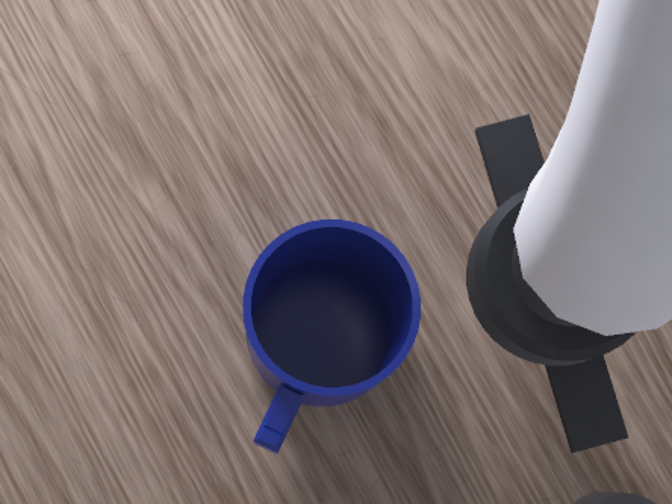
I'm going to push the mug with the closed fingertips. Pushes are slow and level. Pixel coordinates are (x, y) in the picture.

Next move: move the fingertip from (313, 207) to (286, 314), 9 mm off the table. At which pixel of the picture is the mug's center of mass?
(320, 333)

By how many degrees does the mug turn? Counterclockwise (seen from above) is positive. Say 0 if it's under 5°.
24
